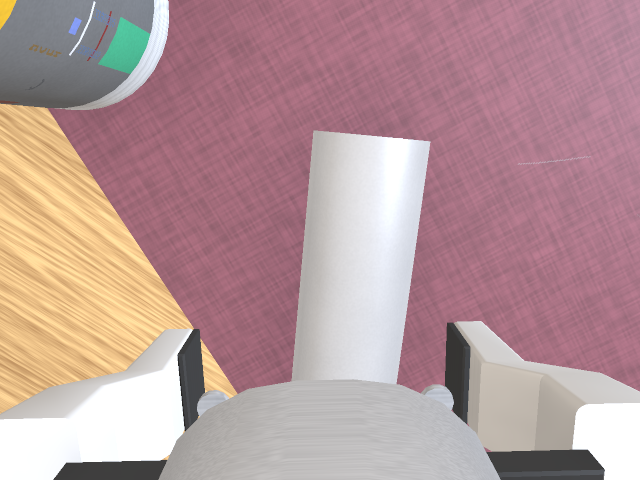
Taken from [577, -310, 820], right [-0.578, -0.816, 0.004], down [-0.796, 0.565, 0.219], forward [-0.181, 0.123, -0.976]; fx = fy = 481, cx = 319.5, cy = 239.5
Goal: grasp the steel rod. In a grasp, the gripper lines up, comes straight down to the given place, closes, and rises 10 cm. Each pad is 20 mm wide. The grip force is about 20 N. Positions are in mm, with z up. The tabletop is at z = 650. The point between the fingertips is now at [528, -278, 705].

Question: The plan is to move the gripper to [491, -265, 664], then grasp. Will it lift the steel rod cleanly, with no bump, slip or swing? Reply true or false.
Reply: false
